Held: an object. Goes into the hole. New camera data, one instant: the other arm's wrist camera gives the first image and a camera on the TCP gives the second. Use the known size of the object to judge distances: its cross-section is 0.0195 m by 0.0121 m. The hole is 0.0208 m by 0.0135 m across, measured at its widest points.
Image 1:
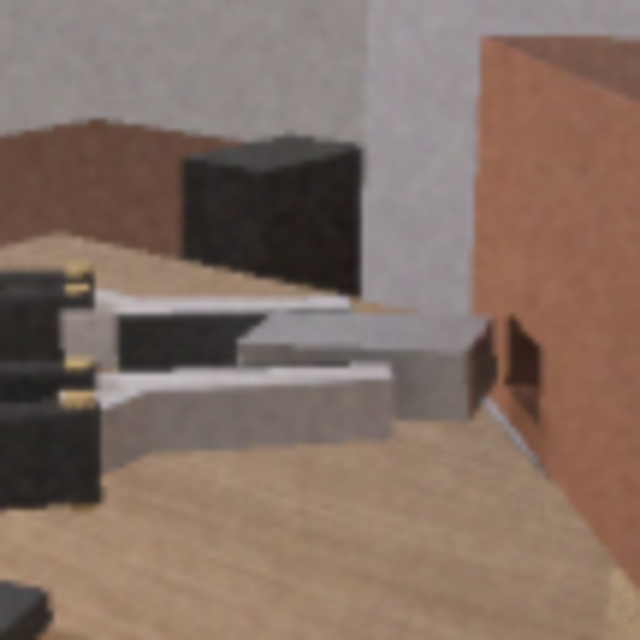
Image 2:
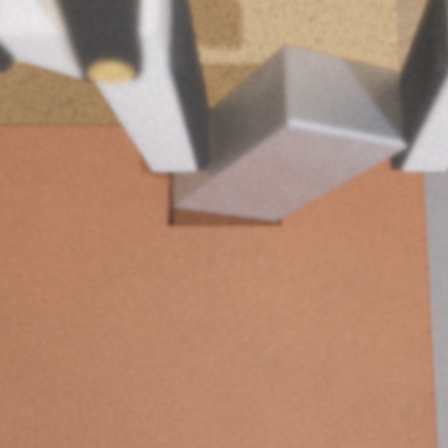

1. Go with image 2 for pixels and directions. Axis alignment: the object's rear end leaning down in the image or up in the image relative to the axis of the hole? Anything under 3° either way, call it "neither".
up
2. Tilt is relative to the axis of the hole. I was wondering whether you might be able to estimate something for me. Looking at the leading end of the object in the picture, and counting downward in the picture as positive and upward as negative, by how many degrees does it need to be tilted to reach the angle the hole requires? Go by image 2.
-5°
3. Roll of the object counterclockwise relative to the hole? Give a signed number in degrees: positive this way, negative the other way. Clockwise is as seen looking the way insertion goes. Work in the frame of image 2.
0
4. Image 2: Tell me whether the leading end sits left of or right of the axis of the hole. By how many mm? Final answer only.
right, 0.3 mm
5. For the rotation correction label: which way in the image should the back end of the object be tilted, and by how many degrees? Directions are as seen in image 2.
Left, 28°
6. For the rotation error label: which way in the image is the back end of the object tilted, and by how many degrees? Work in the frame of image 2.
Right, 28°
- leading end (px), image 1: x=483, y=368
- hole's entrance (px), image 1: x=523, y=368
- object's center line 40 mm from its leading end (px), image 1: x=260, y=358
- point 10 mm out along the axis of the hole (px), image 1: x=465, y=370
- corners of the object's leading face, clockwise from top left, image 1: x=495, y=320, x=497, y=381, x=472, y=418, x=469, y=354
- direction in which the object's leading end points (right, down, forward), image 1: [0.95, 0.00, -0.31]
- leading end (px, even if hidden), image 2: x=224, y=181
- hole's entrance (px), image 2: x=224, y=190
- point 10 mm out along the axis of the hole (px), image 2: x=221, y=176
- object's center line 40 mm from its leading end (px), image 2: x=346, y=96
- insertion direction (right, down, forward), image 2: [0.00, 0.29, 0.96]
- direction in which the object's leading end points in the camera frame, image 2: [-0.47, 0.33, 0.82]
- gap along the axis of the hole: 6.8 mm
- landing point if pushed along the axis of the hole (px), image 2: x=226, y=191
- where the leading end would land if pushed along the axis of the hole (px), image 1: x=522, y=366
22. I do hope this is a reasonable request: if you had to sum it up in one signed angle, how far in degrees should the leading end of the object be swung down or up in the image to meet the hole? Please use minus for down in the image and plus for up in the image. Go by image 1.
+5°
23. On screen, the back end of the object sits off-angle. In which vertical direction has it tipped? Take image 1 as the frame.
Up
